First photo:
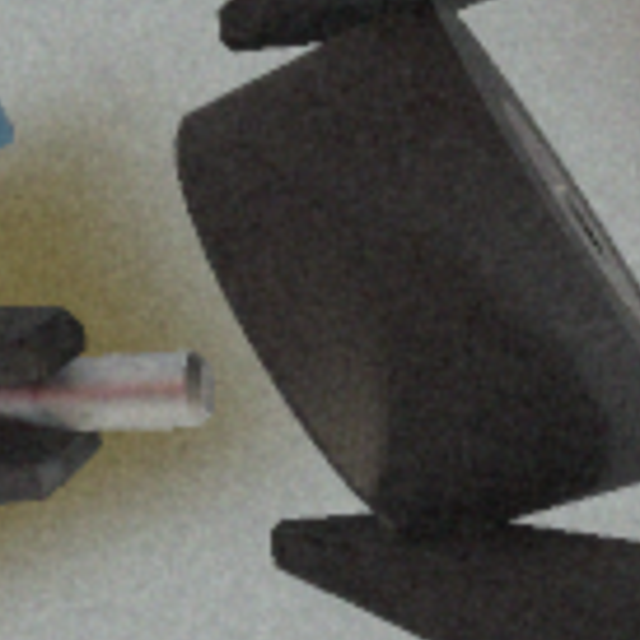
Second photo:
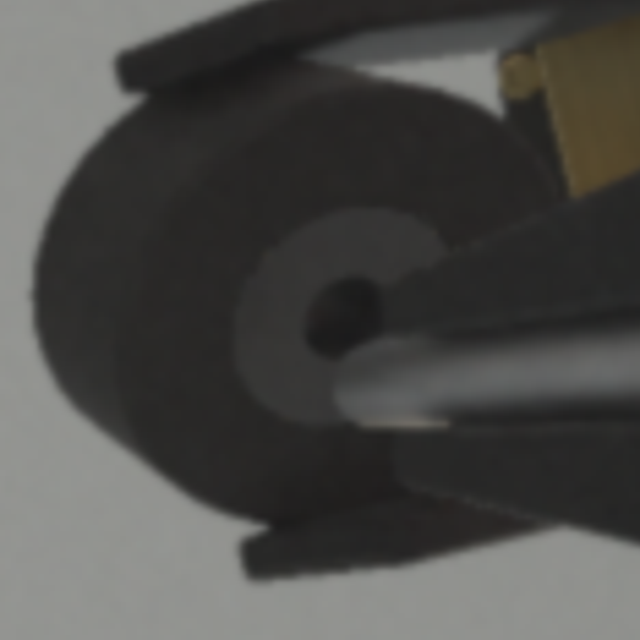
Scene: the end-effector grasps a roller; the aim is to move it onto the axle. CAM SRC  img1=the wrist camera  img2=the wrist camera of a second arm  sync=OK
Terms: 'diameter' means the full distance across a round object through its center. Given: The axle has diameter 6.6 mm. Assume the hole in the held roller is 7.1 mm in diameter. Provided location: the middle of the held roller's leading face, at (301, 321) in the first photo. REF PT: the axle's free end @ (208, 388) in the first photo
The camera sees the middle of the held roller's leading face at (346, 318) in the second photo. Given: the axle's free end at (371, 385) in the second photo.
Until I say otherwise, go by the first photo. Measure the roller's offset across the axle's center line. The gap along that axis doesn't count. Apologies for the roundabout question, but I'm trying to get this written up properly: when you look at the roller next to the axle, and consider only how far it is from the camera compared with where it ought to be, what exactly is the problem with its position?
It's too close to the camera
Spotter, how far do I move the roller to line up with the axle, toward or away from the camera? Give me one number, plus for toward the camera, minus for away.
-4 mm
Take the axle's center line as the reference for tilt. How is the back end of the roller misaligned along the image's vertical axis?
Tilted up
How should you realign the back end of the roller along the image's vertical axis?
Tilt it down
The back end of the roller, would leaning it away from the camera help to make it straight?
Yes
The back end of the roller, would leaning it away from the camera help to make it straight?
Yes
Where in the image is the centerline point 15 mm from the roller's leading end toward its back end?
(520, 234)
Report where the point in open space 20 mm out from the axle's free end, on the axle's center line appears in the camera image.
(508, 373)
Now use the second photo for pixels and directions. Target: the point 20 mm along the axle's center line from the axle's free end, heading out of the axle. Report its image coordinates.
(252, 395)
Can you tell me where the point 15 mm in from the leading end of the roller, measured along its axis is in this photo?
(253, 275)
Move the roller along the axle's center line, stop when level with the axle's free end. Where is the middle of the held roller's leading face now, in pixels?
(398, 310)
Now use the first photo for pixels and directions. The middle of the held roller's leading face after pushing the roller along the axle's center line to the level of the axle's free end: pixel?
(191, 329)
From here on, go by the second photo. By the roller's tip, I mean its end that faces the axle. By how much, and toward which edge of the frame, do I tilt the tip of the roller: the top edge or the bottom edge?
20° toward the top edge
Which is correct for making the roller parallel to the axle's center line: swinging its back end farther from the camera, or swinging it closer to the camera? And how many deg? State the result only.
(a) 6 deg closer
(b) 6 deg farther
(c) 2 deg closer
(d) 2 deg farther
d
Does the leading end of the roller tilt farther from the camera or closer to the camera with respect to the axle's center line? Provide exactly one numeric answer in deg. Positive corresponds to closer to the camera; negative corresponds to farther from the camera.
-2
